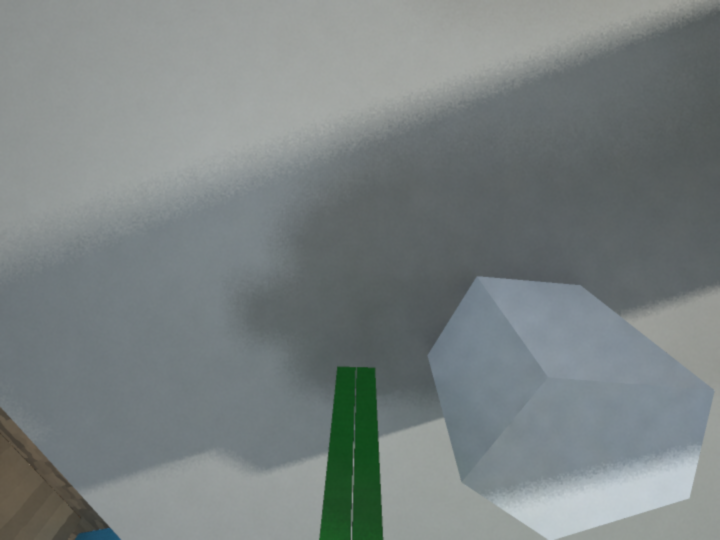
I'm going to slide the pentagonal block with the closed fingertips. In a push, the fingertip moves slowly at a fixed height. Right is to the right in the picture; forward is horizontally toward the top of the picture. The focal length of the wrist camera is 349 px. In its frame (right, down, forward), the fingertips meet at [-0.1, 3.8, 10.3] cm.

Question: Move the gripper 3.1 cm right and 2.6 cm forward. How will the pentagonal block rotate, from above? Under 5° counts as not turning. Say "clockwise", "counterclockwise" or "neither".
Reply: clockwise

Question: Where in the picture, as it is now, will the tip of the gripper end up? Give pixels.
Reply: [473, 322]

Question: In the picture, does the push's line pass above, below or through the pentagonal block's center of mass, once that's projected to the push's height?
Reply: Above it

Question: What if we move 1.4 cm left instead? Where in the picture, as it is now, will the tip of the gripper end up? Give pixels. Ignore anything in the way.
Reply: [308, 397]

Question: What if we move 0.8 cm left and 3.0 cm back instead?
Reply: [332, 466]
